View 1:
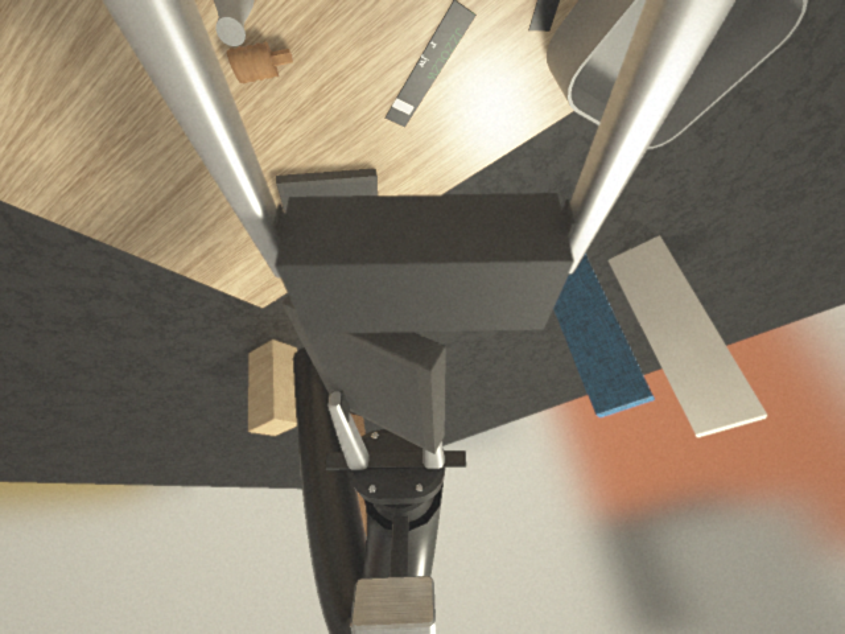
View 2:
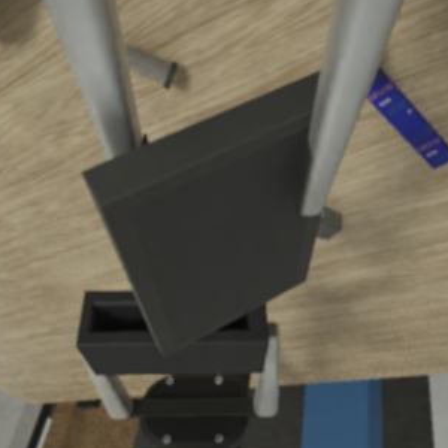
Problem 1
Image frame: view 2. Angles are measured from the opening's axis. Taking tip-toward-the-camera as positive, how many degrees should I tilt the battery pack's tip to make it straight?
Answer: 2 degrees

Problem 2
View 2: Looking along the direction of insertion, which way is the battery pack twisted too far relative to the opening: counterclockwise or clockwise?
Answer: counterclockwise

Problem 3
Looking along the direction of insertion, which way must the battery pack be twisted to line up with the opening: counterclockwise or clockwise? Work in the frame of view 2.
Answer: clockwise

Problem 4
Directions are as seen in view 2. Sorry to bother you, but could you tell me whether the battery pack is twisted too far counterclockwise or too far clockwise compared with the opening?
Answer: Counterclockwise

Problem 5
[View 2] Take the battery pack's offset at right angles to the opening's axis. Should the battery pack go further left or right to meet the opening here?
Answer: left

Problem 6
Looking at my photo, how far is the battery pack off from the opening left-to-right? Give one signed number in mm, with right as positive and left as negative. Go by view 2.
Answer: +24.7 mm

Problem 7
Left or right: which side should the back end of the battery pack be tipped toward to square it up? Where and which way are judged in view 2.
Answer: Right

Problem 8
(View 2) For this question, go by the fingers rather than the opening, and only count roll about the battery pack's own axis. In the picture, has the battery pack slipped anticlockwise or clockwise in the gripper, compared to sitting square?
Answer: anticlockwise

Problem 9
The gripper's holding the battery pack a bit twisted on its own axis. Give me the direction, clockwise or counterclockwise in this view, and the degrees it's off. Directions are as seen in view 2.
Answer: Counterclockwise, 29°

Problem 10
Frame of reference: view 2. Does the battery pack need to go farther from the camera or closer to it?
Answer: Farther from the camera, by 4.6 mm.

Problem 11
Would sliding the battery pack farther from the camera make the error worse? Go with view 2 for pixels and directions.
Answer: No
